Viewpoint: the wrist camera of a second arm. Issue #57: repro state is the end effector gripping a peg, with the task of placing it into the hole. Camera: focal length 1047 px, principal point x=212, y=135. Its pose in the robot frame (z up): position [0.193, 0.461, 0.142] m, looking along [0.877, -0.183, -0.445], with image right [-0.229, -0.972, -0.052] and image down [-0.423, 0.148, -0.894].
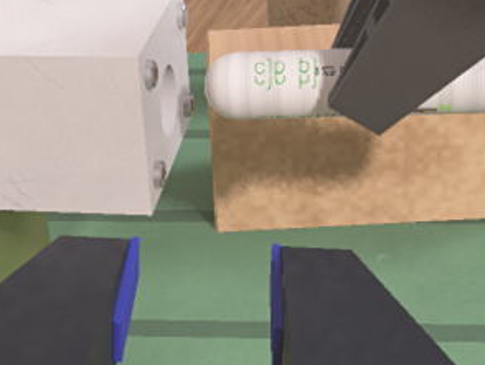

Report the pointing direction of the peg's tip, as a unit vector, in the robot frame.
[0.31, 0.95, -0.02]
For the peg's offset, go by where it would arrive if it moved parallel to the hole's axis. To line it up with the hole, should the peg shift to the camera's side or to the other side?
the other side
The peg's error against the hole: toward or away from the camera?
Toward
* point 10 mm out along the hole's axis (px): x=219, y=102
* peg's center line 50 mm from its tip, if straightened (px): x=476, y=91
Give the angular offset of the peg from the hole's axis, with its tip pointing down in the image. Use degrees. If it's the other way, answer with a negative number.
+3
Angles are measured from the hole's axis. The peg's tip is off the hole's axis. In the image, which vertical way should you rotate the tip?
Up
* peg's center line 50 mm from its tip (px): x=474, y=79
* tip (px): x=205, y=86
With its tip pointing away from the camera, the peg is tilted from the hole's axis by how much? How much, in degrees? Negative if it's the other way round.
-3
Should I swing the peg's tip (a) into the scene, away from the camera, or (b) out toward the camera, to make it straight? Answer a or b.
a
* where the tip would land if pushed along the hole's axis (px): x=166, y=86
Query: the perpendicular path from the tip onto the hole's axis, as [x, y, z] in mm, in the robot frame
[1.0, -0.4, -3.7]
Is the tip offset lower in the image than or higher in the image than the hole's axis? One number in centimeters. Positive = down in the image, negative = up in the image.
-0.29
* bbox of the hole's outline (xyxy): [160, 64, 176, 138]
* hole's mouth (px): x=168, y=101
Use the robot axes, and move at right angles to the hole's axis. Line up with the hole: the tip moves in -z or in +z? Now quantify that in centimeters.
-z, 0.37 cm
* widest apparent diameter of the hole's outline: 73 px
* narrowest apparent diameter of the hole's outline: 15 px
